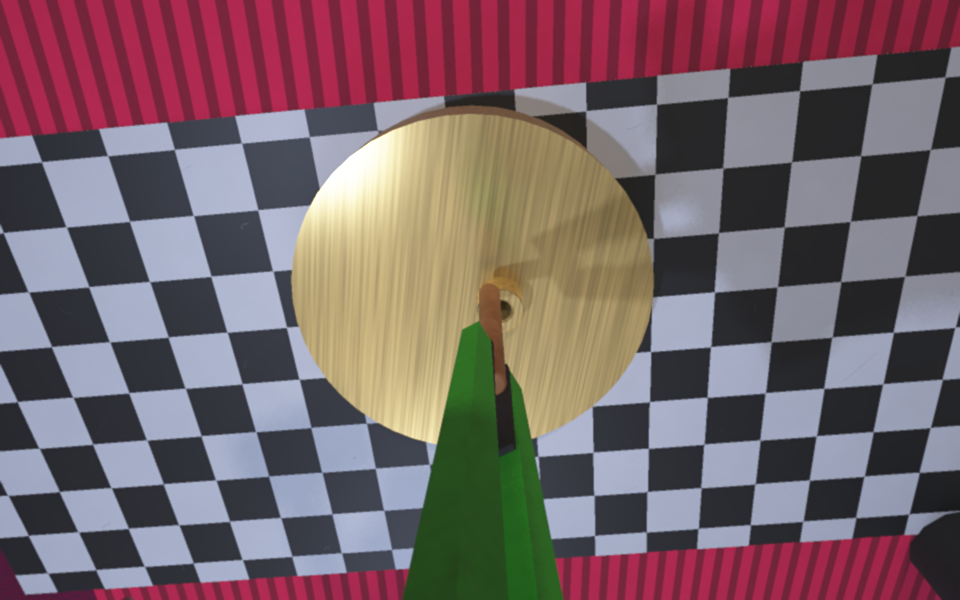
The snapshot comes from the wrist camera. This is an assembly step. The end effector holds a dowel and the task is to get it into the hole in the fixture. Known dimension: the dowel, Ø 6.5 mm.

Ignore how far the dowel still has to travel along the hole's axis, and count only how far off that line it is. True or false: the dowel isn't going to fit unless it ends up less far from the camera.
False
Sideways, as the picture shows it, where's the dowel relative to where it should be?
Too far left
